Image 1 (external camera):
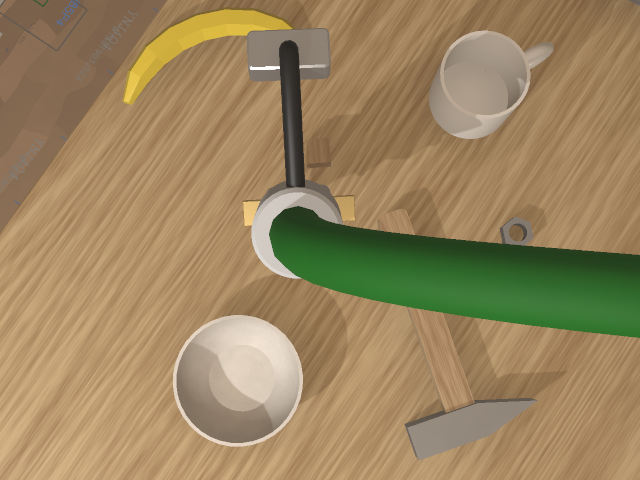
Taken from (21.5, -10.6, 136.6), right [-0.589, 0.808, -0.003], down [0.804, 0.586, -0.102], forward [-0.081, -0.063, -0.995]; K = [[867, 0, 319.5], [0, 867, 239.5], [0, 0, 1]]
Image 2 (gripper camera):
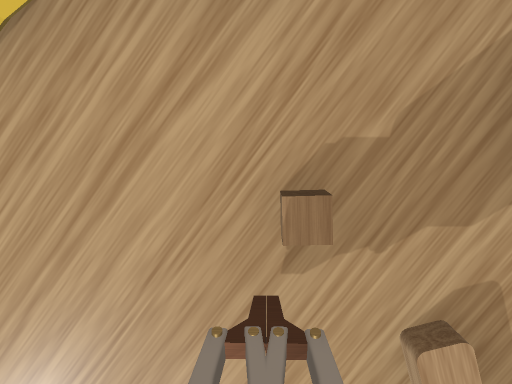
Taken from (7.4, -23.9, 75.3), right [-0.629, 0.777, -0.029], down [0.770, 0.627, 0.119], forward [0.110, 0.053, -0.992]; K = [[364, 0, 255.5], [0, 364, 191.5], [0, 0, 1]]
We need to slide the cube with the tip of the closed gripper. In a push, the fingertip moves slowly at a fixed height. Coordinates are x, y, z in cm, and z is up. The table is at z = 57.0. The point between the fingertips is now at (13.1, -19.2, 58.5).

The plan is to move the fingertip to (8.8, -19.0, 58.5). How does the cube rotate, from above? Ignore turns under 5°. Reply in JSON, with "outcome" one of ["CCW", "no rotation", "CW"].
{"outcome": "CCW"}
